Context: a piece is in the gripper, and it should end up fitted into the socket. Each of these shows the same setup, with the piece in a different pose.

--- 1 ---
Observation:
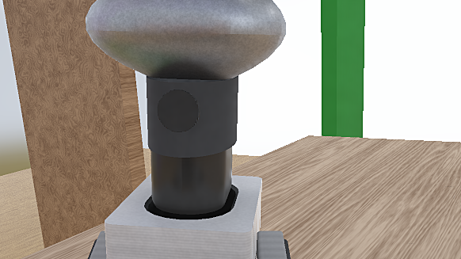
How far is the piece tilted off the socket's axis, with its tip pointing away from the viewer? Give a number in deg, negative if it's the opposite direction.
0
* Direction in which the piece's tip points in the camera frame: [-0.02, 0.95, 0.31]

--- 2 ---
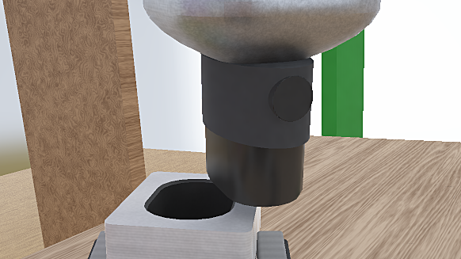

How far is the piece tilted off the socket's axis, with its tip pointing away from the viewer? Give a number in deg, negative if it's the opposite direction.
5
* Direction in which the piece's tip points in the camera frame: [0.01, 0.92, 0.40]

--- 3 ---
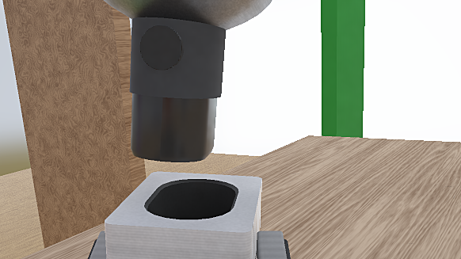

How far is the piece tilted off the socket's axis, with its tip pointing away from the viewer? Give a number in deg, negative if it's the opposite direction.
-4
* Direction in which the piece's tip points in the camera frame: [-0.08, 0.97, 0.24]

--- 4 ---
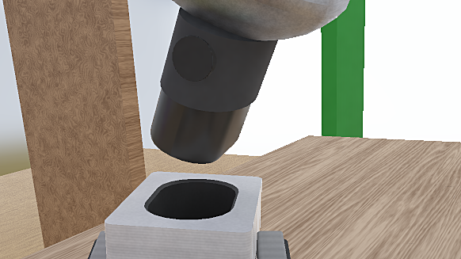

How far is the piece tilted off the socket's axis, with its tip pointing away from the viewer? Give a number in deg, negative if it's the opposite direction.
15
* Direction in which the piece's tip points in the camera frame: [-0.31, 0.80, 0.51]

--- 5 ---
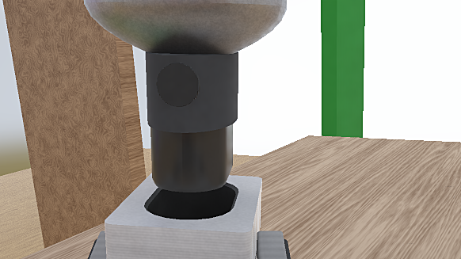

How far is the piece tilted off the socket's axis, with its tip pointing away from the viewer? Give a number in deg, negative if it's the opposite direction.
0
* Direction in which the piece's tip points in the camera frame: [-0.02, 0.95, 0.31]

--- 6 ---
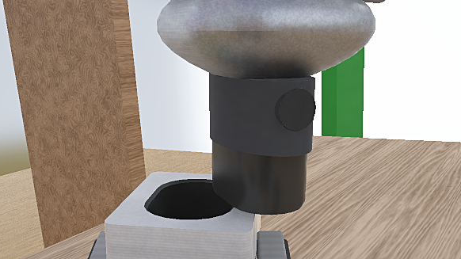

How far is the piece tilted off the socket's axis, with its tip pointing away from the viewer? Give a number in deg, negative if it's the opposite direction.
-1
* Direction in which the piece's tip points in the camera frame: [0.00, 0.95, 0.31]

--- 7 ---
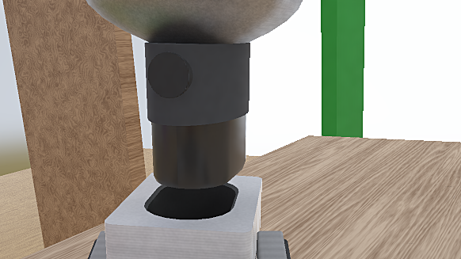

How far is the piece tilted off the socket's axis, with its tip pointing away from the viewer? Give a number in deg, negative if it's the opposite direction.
0
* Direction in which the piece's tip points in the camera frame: [-0.01, 0.95, 0.31]

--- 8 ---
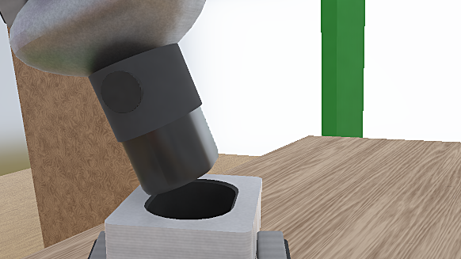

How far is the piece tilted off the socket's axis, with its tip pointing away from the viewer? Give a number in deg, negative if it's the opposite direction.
-4
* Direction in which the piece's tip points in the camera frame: [0.37, 0.89, 0.25]
